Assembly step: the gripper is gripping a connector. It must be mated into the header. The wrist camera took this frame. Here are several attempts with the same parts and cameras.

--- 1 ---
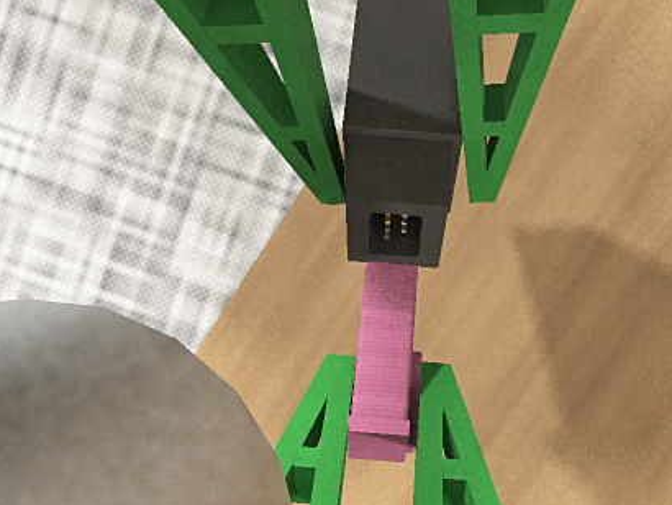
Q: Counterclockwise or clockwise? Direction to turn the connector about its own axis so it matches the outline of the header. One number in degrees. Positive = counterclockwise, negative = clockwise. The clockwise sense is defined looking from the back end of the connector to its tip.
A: 0
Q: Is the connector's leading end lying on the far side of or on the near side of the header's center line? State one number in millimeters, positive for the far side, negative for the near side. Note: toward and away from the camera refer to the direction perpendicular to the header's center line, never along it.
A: 0.0
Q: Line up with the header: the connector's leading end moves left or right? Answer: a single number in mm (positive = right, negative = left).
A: 0.0
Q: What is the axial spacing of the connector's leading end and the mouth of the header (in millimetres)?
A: 7.6

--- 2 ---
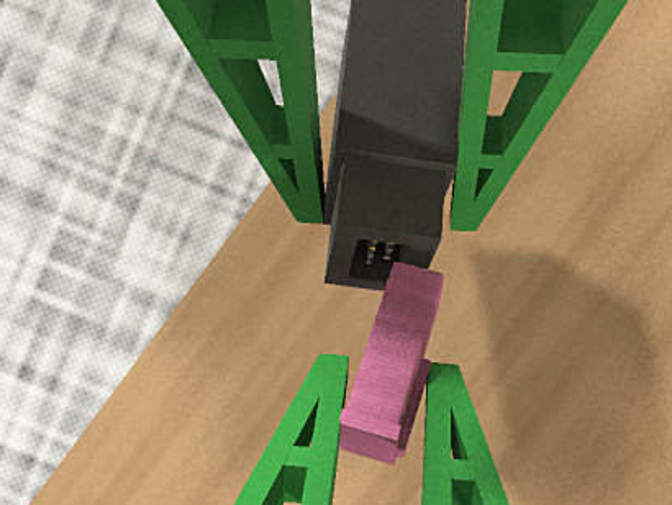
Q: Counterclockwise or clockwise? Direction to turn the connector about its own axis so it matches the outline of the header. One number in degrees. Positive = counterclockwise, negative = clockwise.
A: -7
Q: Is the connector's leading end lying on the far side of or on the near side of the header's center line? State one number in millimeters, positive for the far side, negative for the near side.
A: 1.2
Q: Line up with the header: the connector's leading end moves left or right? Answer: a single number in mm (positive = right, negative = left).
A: -5.9
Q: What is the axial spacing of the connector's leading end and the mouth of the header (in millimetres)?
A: 2.5

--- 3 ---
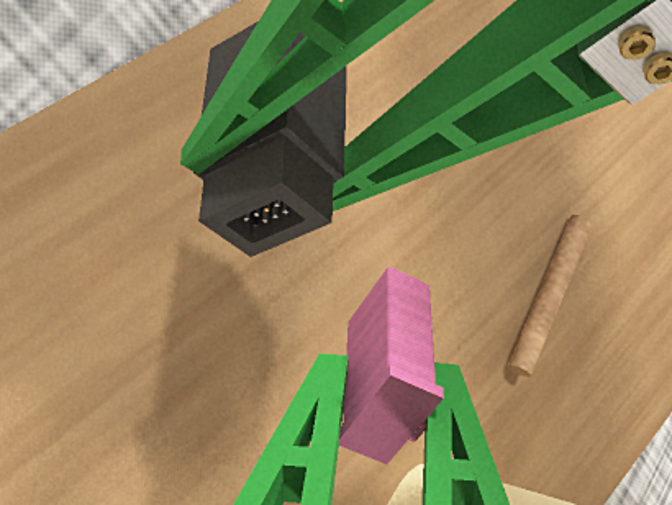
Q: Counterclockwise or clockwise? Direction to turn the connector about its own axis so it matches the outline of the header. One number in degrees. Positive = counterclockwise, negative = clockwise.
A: -25
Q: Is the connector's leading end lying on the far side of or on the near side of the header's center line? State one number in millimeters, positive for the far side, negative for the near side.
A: -20.2
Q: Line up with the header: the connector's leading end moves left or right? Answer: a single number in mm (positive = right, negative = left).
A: -21.2
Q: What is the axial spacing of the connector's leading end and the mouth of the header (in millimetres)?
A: 29.3

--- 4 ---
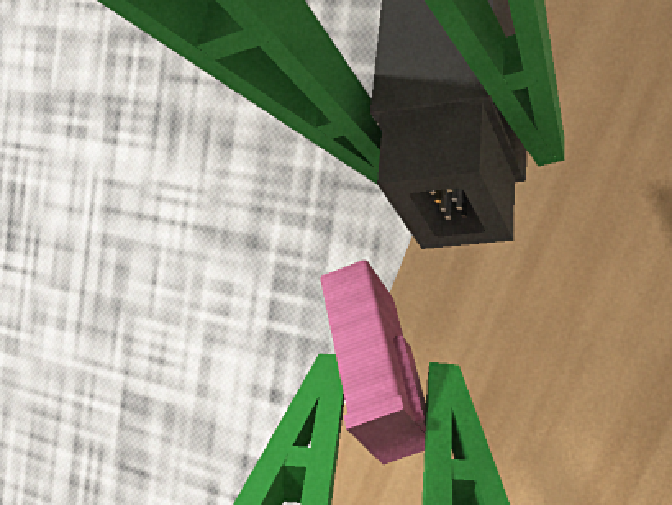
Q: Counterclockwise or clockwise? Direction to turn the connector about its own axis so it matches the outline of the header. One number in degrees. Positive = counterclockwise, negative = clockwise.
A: 1
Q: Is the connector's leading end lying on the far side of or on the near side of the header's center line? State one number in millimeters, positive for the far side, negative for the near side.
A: 8.6
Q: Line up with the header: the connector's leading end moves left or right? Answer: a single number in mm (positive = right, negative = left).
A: 12.4
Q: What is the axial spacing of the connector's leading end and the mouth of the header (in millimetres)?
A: 9.0

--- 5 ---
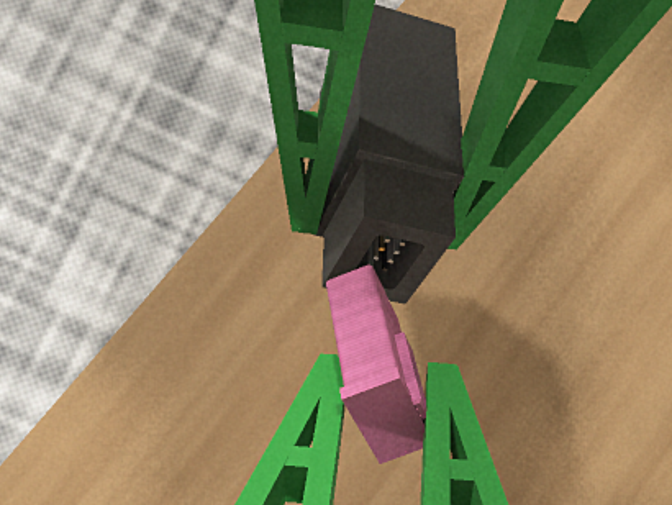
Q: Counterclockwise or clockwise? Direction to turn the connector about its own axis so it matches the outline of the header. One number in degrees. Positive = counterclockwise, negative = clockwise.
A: -39
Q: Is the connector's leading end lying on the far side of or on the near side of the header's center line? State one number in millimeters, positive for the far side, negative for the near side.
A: 0.8
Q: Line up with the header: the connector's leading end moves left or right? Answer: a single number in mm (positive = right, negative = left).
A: 3.6
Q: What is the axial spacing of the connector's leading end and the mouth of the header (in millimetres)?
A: 6.5

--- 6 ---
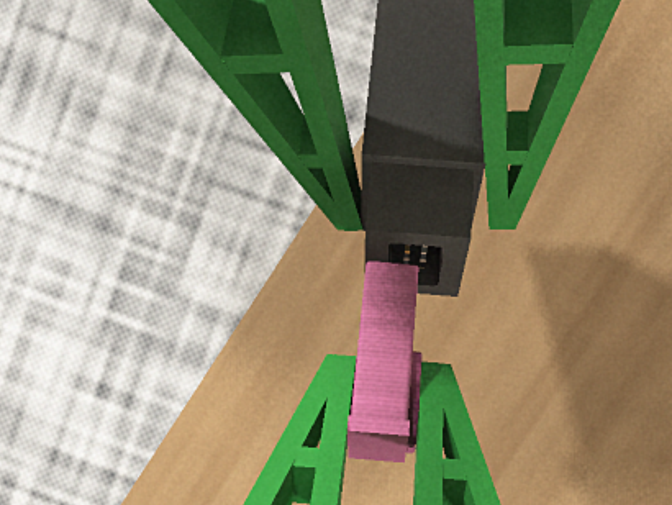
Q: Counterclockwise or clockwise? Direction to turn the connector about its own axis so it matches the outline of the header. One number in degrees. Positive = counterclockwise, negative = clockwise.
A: 0
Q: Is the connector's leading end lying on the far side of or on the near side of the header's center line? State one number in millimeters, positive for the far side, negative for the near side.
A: 1.1
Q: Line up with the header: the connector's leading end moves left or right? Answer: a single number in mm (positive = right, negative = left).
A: 3.2
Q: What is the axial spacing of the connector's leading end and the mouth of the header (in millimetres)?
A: 2.3

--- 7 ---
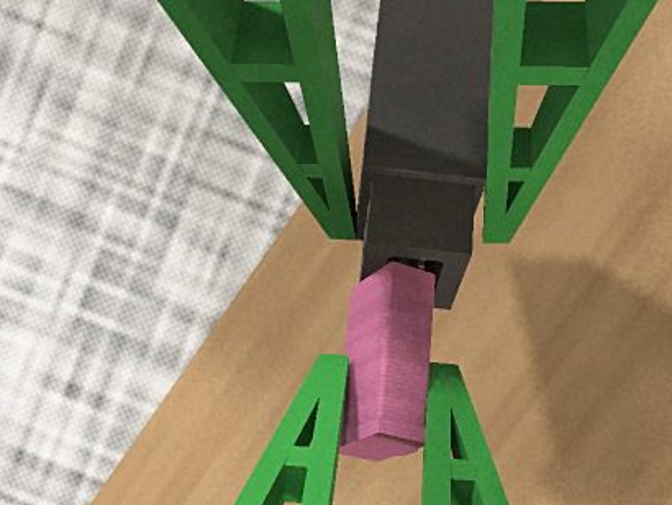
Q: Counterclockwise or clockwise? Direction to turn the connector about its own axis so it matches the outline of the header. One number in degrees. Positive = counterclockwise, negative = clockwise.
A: 25
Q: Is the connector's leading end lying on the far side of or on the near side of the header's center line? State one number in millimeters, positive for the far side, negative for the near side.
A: 0.9
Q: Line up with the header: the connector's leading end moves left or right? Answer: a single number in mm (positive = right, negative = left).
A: 2.8
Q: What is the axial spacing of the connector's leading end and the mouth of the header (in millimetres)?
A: 0.2

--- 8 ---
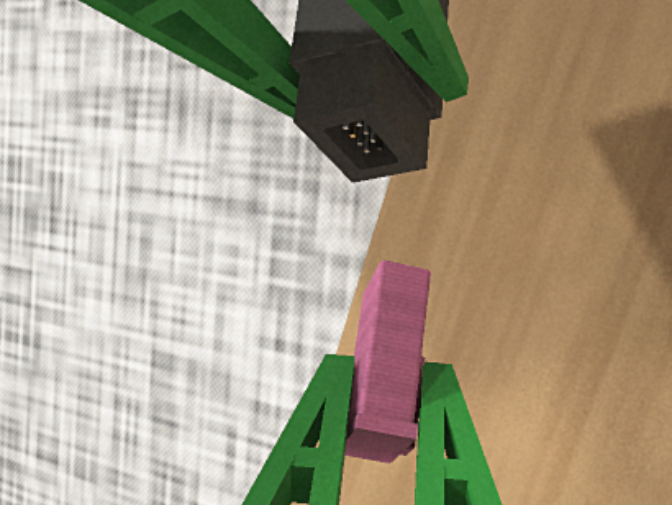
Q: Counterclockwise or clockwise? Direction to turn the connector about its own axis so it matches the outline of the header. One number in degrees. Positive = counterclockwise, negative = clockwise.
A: 40
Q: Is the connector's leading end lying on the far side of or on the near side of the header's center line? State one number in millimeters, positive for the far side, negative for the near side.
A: -7.1
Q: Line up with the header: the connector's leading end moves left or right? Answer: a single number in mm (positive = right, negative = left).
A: -7.3
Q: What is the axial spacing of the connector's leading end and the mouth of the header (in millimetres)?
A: 27.6
